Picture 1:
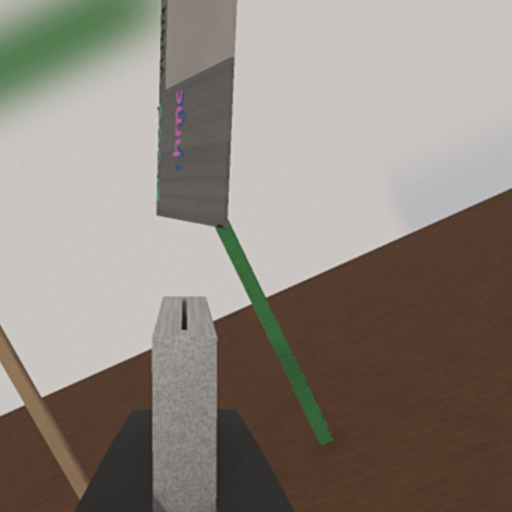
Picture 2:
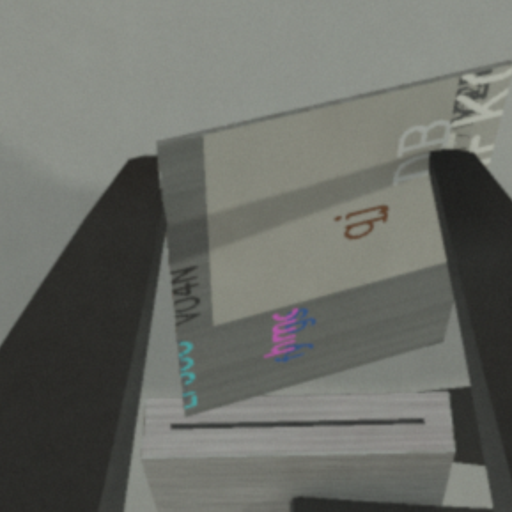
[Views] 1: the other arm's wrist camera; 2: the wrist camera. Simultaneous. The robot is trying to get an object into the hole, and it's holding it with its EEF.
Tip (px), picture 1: (186, 221)
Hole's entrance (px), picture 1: (184, 311)
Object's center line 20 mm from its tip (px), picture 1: (188, 134)
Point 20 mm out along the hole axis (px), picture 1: (184, 230)
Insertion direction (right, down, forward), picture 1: [0.00, 0.99, 0.14]
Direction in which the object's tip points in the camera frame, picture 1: [-0.03, 0.98, 0.18]
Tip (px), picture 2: (317, 376)
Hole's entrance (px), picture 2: (297, 423)
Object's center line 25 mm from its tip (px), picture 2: (323, 314)
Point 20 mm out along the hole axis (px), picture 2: (296, 384)
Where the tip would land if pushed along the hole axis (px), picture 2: (317, 421)
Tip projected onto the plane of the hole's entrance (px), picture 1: (186, 314)
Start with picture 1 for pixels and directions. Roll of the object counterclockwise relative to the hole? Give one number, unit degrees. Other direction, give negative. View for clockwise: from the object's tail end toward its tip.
17
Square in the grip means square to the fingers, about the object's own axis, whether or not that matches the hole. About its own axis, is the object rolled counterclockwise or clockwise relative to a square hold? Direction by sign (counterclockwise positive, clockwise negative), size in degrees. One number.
17
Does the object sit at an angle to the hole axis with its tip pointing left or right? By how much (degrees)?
Left, 2°
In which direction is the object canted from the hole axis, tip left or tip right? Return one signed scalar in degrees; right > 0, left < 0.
-2
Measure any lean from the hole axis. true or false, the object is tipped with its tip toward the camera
false
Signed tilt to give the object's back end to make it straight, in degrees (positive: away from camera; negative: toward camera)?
+2°
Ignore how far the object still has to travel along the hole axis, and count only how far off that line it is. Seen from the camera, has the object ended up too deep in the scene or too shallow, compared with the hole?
Too shallow
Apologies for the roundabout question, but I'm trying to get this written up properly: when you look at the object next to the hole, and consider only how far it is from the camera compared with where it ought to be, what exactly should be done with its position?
Move it farther from the camera
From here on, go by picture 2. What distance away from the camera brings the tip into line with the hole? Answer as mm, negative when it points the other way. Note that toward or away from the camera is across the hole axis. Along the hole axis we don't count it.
-0.4
